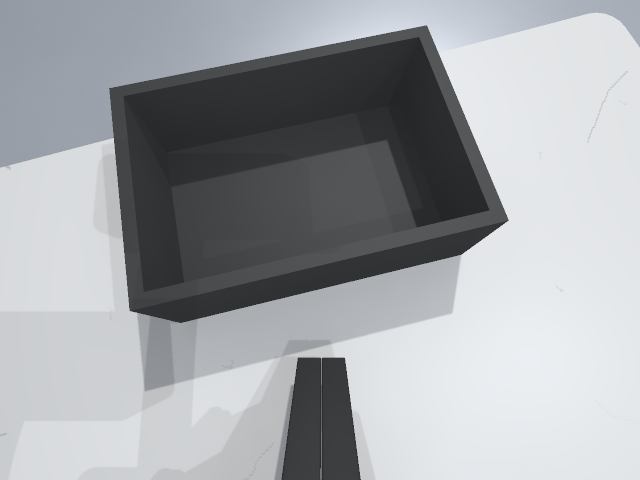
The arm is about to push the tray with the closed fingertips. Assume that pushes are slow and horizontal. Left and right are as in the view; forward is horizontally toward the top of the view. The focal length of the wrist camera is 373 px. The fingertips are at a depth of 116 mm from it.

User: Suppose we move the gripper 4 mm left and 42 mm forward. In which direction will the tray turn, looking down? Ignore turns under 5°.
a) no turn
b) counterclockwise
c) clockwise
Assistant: a
